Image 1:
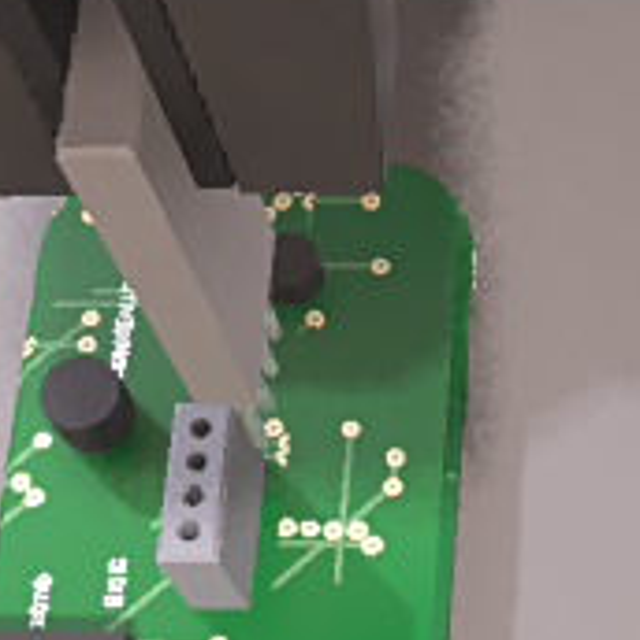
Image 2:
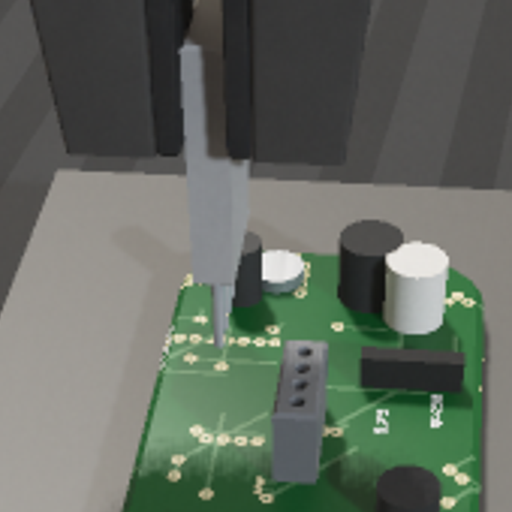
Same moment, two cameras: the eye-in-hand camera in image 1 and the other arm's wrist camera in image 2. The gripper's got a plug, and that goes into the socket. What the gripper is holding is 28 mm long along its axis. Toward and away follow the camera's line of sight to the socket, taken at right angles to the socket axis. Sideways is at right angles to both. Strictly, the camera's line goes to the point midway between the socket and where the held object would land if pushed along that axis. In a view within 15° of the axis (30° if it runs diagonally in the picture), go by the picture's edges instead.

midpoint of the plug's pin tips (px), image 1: (268, 387)
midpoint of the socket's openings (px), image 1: (195, 478)
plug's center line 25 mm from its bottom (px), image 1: (134, 100)
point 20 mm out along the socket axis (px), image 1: (86, 305)
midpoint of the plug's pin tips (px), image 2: (224, 319)
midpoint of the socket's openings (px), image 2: (300, 376)
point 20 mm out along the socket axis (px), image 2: (302, 190)
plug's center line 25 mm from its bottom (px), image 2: (214, 56)
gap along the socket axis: 7.8 mm
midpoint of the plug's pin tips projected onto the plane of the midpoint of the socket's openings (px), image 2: (227, 387)
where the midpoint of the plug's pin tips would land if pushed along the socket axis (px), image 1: (297, 448)
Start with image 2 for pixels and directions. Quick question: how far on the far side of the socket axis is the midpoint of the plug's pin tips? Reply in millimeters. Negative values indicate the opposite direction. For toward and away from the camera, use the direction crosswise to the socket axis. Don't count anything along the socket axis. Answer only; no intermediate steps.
-1.5
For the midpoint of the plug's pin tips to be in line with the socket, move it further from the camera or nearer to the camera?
further
